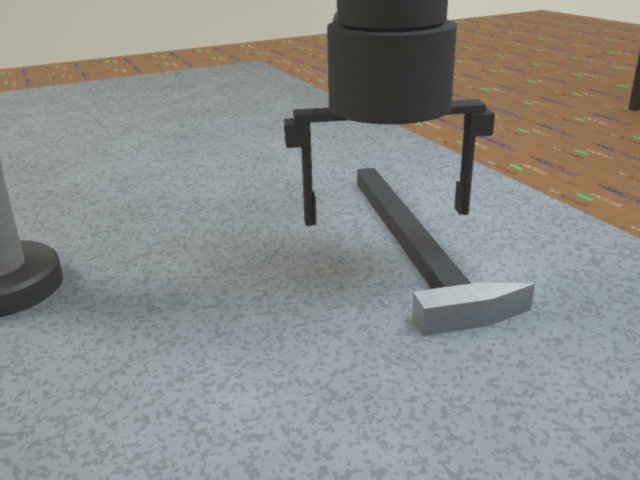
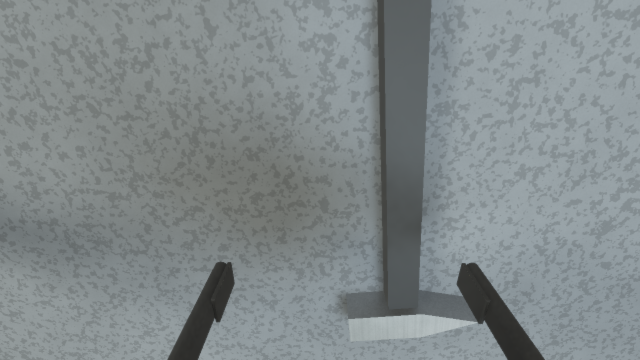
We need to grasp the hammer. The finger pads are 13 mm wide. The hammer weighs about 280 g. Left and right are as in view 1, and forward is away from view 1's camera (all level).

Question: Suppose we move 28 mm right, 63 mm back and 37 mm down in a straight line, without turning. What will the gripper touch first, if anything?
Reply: The hammer
